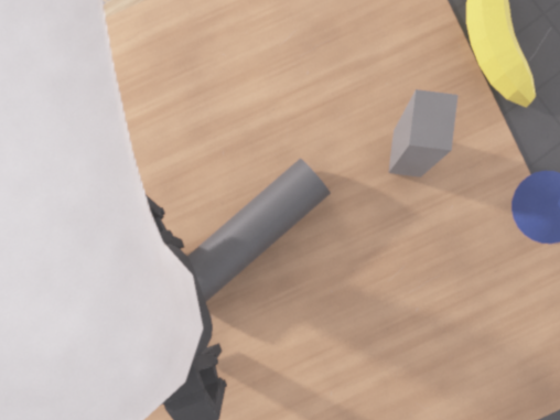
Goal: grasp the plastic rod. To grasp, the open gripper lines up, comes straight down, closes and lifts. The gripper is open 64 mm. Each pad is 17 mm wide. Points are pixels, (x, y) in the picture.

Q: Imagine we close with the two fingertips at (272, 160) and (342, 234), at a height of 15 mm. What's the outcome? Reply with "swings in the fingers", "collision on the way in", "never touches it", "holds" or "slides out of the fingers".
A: holds
